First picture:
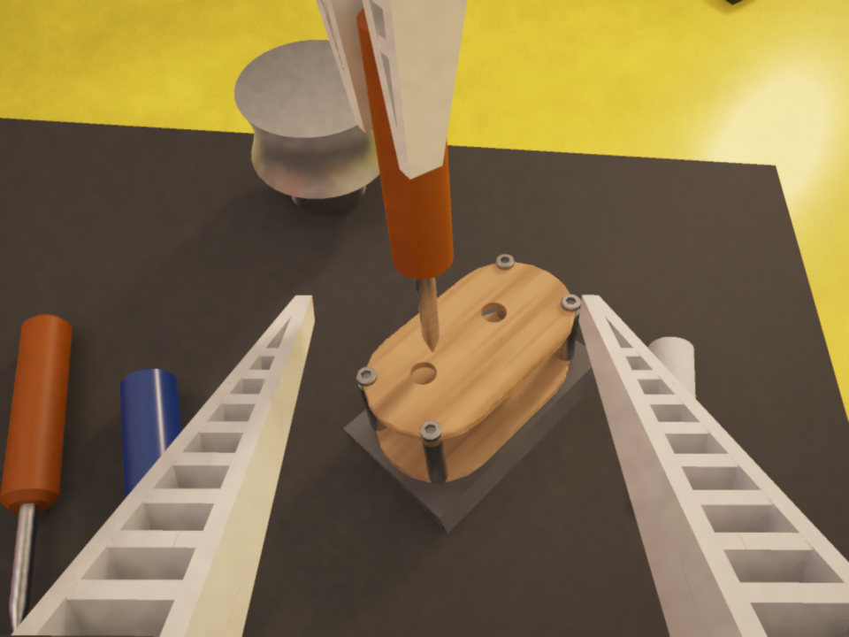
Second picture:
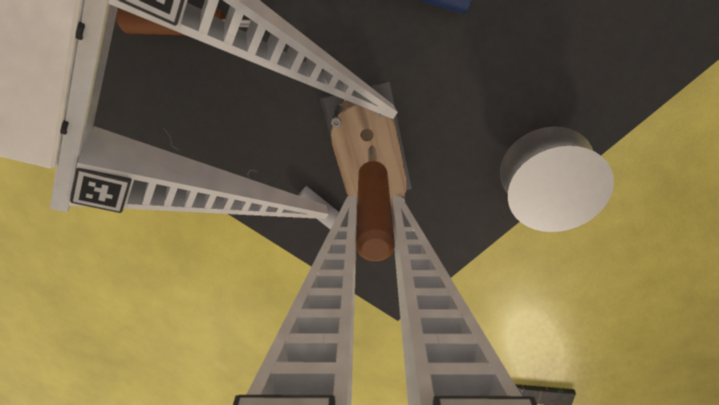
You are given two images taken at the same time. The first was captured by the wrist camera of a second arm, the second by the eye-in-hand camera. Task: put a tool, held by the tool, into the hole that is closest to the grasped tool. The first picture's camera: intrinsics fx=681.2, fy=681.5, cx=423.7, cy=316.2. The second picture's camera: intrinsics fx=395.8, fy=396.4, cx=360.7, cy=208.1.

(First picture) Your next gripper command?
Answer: Shift the tool 3.1 mm left and 4.1 mm closer to the camera. Then slide it straight in.
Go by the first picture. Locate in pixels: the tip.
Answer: (432, 351)
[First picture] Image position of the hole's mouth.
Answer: (423, 373)
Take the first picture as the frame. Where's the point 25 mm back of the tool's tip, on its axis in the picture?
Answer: (425, 281)
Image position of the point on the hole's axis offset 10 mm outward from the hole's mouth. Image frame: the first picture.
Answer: (419, 348)
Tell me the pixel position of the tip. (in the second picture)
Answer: (371, 145)
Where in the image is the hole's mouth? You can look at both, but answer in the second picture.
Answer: (366, 135)
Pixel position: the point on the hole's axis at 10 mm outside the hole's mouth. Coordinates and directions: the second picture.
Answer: (366, 142)
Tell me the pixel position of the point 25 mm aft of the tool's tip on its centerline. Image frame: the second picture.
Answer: (372, 166)
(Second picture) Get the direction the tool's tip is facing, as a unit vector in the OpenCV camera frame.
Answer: [0.01, -0.52, 0.85]
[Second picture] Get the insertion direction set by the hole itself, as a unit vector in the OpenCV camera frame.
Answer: [0.01, -0.50, 0.87]
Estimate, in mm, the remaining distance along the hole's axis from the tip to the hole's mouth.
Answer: 2.6 mm
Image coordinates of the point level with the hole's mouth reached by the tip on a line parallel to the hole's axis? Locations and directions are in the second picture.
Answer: (371, 143)
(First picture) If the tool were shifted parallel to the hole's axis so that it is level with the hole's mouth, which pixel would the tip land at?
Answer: (433, 357)
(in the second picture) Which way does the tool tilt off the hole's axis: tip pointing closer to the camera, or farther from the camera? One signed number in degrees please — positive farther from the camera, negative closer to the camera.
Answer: -1
